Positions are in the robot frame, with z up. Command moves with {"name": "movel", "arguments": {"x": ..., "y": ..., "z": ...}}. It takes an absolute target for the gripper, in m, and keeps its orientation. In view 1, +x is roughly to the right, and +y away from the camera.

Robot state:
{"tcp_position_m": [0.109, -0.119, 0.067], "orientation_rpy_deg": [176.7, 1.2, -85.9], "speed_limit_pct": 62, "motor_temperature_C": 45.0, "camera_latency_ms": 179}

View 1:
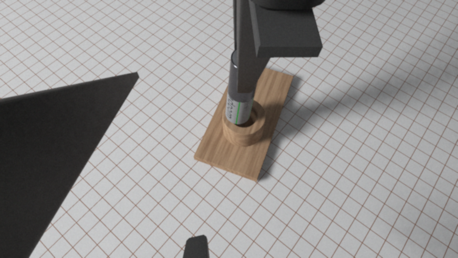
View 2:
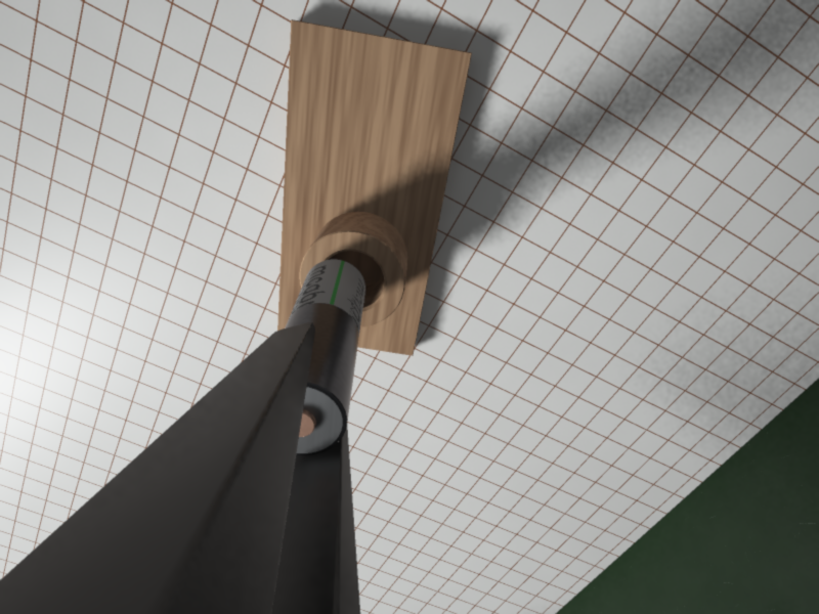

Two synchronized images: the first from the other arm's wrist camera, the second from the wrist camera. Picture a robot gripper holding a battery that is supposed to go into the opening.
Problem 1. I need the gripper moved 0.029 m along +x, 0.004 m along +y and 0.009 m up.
{"name": "movel", "arguments": {"x": 0.138, "y": -0.115, "z": 0.076}}

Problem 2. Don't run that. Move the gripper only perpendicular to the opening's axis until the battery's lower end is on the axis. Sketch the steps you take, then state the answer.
Now at [0.109, -0.119, 0.067]
Move by [0.006, 0.000, 0.000]
x: 0.109 + 0.006 = 0.115
y: -0.119 + 0.000 = -0.119
z: 0.067 + 0.000 = 0.067
=> {"name": "movel", "arguments": {"x": 0.115, "y": -0.119, "z": 0.067}}
